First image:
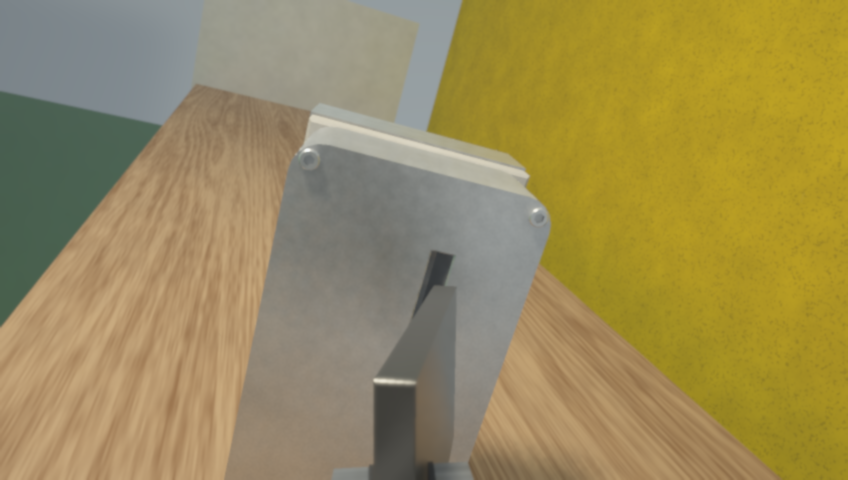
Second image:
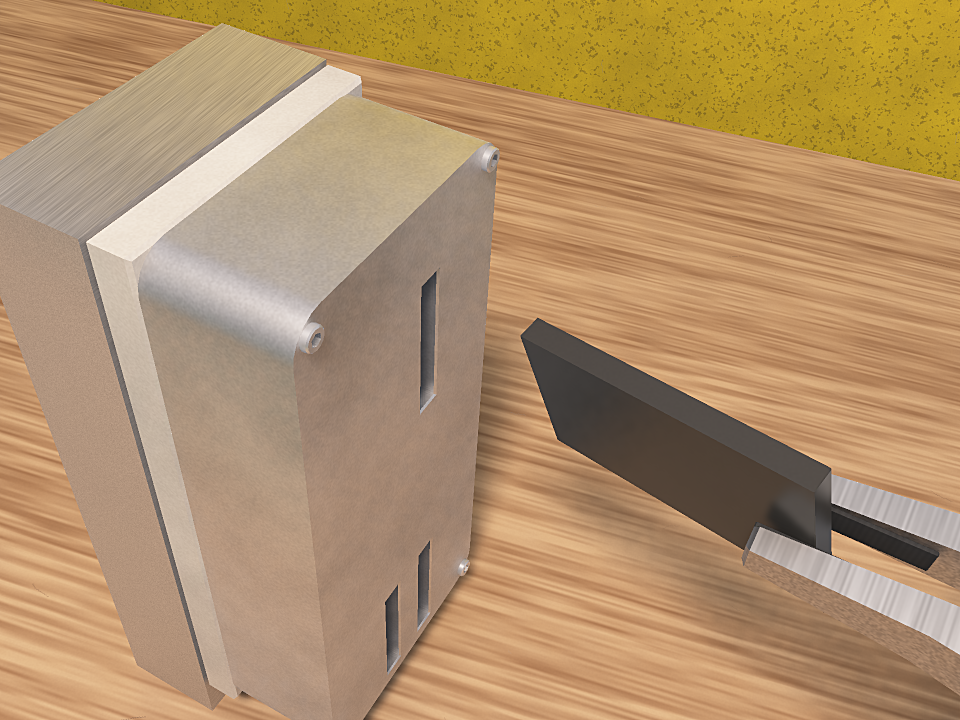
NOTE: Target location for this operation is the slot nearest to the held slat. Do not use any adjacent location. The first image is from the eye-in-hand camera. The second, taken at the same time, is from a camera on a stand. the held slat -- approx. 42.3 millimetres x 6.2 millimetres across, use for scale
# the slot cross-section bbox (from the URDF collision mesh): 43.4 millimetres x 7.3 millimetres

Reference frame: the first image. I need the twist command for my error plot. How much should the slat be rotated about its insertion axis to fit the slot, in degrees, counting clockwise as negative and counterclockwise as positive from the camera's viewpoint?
-15.1°

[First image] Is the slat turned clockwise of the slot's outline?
No.

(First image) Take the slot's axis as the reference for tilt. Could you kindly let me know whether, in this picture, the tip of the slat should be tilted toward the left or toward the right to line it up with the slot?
The tip should be tilted toward the left.

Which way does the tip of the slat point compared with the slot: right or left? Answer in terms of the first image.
Right

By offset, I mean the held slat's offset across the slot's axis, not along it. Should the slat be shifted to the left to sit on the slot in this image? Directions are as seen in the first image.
Yes

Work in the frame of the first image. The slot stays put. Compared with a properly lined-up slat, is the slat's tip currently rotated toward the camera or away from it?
The tip is rotated 14.6° away from the camera.
